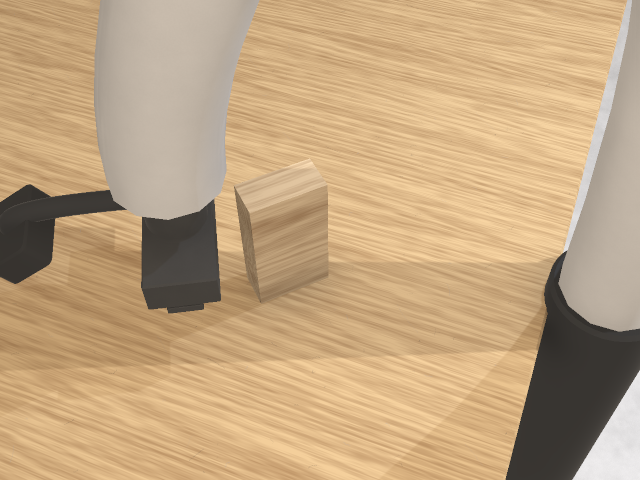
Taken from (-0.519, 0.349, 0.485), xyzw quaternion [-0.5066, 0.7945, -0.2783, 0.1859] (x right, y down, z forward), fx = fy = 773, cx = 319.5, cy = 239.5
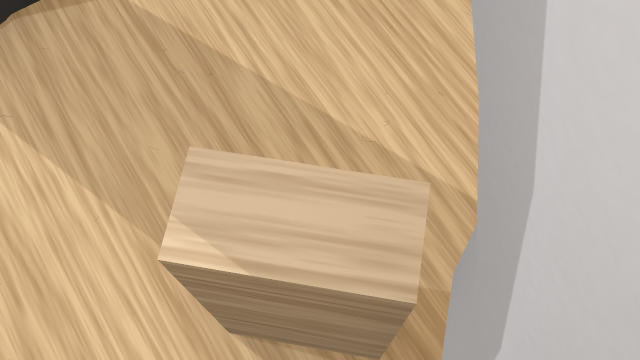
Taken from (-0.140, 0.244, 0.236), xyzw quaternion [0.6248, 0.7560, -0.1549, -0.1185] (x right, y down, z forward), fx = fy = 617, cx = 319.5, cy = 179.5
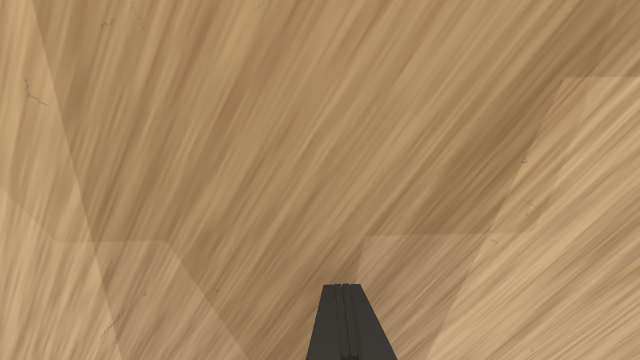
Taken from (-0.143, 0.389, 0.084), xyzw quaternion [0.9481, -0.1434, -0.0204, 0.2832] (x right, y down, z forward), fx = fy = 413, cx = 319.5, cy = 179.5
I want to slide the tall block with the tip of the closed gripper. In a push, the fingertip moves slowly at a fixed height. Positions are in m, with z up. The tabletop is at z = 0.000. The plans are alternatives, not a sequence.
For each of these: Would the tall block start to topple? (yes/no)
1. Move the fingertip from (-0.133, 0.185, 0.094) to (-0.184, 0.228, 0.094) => yes
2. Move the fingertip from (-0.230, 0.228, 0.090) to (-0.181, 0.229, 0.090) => yes
